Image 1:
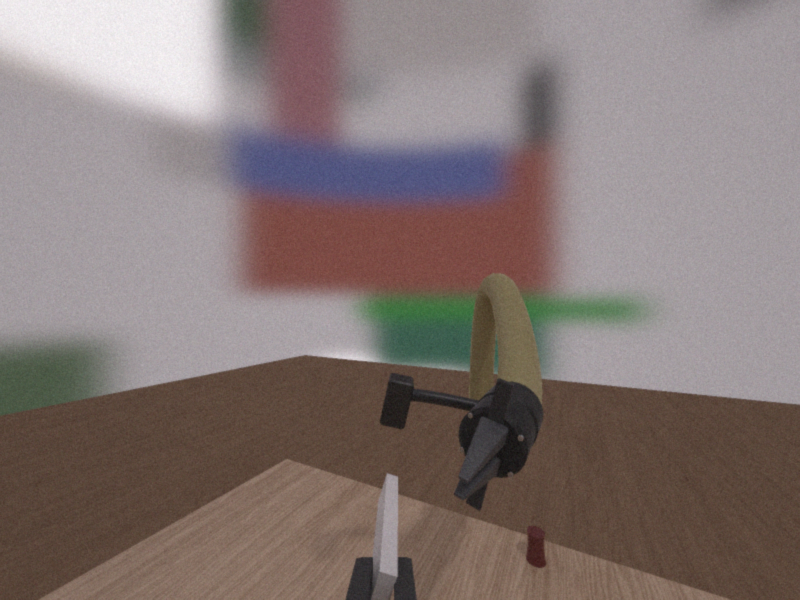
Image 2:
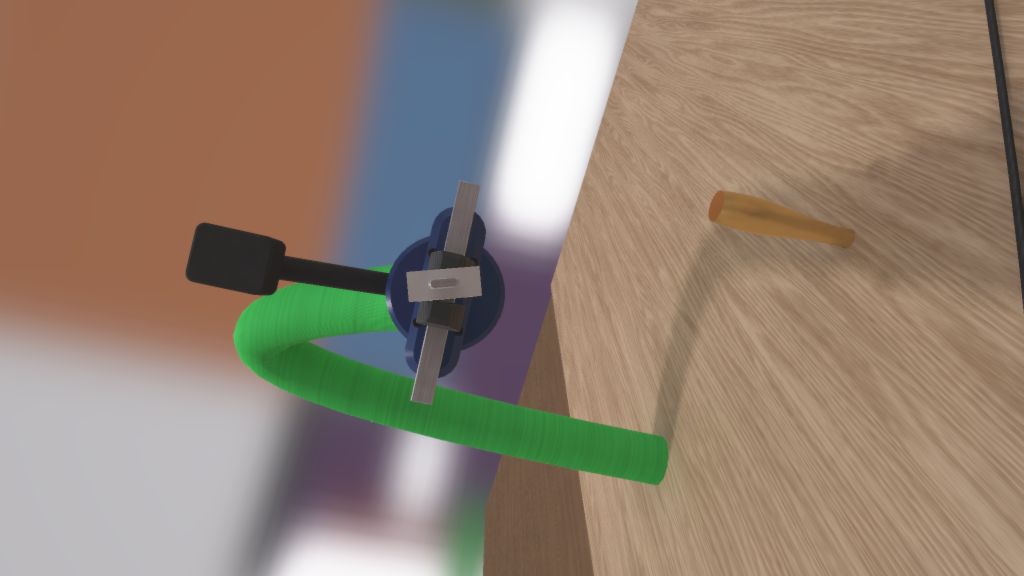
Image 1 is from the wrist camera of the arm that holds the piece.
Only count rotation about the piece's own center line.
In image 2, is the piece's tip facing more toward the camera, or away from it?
toward
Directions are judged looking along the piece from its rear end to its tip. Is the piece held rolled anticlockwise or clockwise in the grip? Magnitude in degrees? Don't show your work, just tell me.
clockwise, 17°
